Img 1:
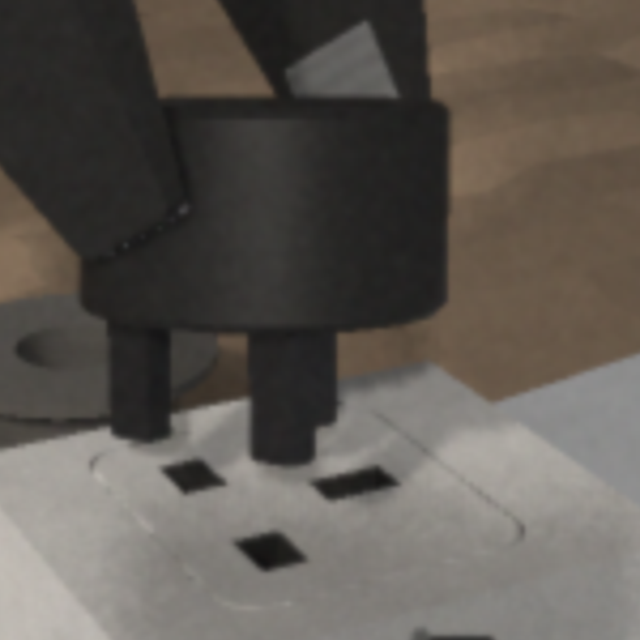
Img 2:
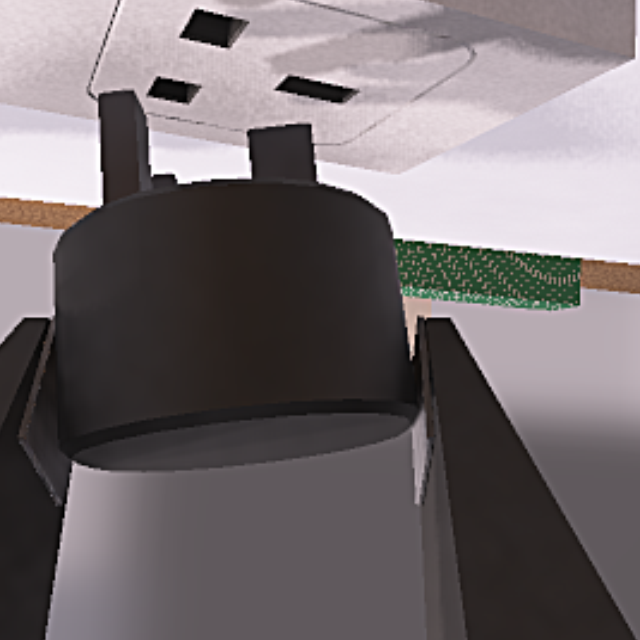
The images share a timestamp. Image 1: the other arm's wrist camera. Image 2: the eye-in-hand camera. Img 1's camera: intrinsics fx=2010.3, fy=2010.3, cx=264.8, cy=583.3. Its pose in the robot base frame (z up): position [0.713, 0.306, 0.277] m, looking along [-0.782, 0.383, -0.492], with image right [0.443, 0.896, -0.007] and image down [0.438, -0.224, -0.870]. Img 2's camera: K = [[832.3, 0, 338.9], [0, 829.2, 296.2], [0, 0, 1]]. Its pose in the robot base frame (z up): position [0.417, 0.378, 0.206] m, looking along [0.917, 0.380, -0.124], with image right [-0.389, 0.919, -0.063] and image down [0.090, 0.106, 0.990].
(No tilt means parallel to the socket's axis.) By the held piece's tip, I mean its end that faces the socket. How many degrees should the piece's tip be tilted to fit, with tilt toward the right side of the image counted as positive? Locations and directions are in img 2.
9°

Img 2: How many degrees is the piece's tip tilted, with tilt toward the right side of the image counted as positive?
-9°

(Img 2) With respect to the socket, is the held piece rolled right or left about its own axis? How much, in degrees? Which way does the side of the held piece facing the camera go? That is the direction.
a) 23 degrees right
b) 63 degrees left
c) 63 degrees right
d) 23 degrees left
d

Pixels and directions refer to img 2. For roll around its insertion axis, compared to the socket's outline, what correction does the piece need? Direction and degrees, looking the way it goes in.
Clockwise 23°

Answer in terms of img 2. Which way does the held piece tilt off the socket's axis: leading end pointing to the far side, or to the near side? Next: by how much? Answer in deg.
far side, 11 degrees

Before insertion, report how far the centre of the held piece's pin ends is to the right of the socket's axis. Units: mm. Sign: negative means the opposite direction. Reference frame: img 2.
-4.8

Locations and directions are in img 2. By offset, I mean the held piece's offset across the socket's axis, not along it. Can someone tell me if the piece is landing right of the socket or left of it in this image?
It's landing left of it.
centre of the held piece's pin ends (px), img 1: [262, 437]
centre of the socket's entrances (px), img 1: [300, 495]
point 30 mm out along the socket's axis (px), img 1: [300, 263]
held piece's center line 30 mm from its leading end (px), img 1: [260, 182]
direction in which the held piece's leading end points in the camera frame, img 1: [0.01, 0.96, 0.27]
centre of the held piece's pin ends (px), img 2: [220, 137]
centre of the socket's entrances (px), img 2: [263, 78]
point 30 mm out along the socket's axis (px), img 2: [245, 306]
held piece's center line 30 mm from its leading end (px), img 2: [241, 368]
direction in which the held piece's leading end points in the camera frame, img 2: [-0.12, -0.95, 0.28]
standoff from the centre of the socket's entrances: 8.9 mm
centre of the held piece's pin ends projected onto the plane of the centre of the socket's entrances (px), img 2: [226, 70]
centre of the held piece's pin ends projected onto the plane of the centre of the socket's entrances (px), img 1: [263, 504]

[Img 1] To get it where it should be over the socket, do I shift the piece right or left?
right

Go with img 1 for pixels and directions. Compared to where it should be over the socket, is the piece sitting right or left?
left
